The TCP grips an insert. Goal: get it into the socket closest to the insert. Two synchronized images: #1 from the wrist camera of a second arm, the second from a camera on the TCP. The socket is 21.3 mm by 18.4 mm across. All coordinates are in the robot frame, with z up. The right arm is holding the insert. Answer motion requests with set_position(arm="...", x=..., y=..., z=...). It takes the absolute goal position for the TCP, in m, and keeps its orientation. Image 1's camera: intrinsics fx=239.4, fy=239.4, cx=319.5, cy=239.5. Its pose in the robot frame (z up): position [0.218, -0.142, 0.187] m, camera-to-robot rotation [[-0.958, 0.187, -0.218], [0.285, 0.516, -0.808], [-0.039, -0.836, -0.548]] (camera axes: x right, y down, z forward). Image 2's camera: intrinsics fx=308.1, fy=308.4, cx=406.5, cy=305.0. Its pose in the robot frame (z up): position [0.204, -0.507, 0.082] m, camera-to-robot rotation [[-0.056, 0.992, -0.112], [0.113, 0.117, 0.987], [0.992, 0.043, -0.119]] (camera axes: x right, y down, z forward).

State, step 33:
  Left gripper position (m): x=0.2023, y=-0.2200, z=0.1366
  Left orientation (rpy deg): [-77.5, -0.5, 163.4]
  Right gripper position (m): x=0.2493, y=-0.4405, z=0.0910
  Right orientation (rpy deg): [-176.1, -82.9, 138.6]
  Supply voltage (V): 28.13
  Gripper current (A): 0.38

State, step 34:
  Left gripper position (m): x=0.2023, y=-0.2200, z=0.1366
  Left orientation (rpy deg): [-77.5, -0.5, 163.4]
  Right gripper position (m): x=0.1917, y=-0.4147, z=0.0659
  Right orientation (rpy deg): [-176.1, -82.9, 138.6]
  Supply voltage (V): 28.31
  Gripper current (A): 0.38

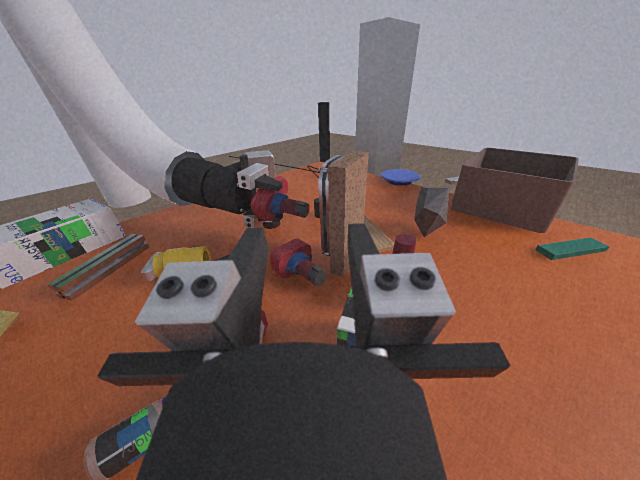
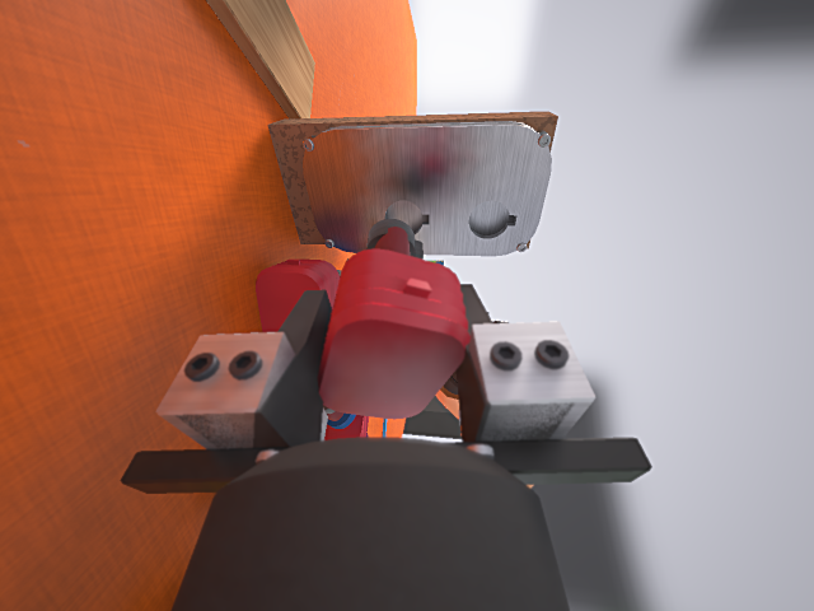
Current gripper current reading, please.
0.38 A
